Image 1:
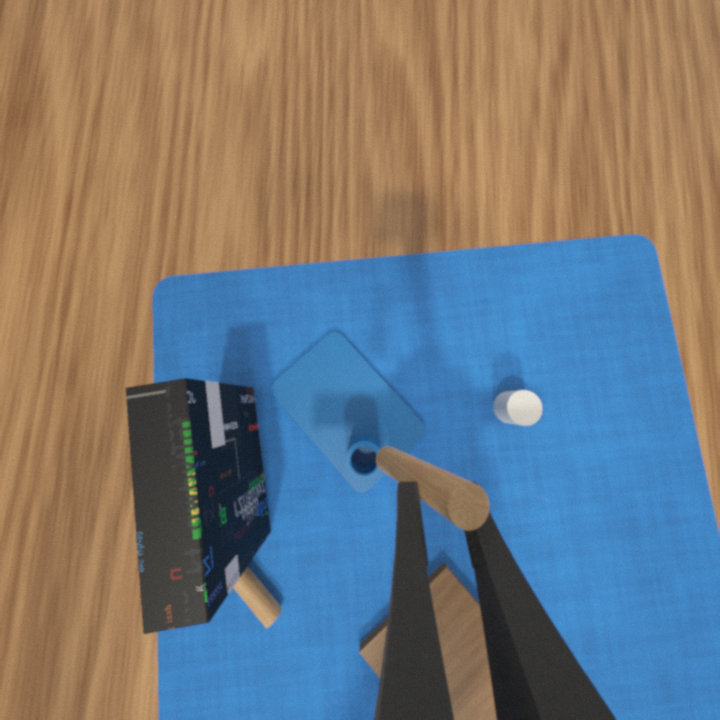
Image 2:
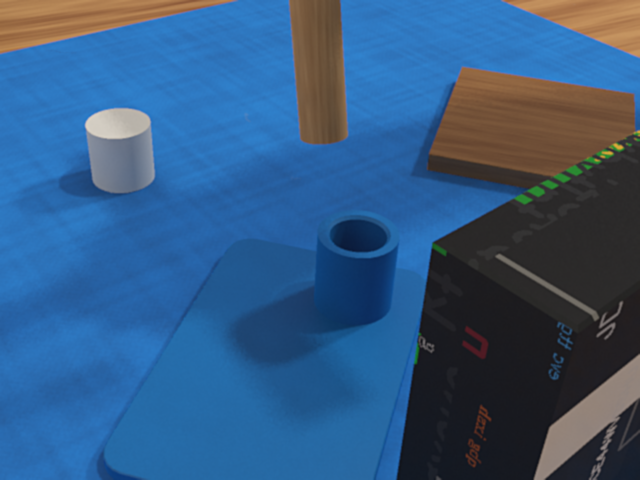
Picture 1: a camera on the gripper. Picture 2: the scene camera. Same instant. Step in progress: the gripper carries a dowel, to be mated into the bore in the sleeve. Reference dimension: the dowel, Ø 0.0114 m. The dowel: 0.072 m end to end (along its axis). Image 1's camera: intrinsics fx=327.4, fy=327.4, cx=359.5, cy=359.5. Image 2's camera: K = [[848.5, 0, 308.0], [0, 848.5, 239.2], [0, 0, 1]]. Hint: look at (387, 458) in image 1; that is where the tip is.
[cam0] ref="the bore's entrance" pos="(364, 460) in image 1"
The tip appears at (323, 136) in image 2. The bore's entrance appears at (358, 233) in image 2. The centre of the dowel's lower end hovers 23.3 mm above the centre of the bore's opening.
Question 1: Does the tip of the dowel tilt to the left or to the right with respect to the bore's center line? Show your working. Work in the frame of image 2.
Tip at (323, 136)
30 mm back along its center line: (315, 8)
If it were straight, that would be at (330, 14)
The difference has a component of 16.4 px to the left
At about 4.55 px/mm, that's 16.4 / 4.55 = 3.6 mm
Its tail end leans asin(3.6 / 30) = 7° that way, so its tip points to the right
So: right
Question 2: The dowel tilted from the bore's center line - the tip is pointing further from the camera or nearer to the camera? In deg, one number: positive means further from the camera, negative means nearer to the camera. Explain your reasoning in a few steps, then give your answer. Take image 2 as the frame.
If it were straight, the dowel would be seen about 61° from end-on
It's seen about 71° from end-on
Its tail end leans 71 - 61 = 10° further from the camera, so its tip points nearer to the camera
So: -10
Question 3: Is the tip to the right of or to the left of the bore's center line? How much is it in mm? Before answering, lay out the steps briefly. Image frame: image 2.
Tip at (323, 136), bore at (358, 233)
Gap along the axis ≈ 23.3 mm
Pushed straight in, it lands at (319, 216)
Its miss has a component of 40.0 px to the left
Scale that way ≈ 3.99 px/mm
Offset = 40.0 / 3.99 = 10.0 mm
So: left, 10.0 mm
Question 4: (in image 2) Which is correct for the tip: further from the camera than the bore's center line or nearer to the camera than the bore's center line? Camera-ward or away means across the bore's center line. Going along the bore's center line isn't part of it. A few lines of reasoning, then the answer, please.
Tip at (323, 136), bore at (358, 233)
Gap along the axis ≈ 23.3 mm
Pushed straight in, it lands at (319, 216)
Its miss has a component of 13.5 px further from the camera
Scale that way ≈ 2.28 px/mm
Offset = 13.5 / 2.28 = 5.9 mm
So: further
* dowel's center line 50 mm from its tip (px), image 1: (432, 484)
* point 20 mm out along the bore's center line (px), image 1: (364, 467)
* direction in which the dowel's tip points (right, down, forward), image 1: [-0.20, 0.13, 0.97]
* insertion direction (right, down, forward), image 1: [0.00, 0.13, 0.99]
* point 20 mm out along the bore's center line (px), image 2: (364, 163)
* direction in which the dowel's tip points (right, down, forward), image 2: [0.07, 0.89, 0.44]
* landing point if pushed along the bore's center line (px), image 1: (384, 451)
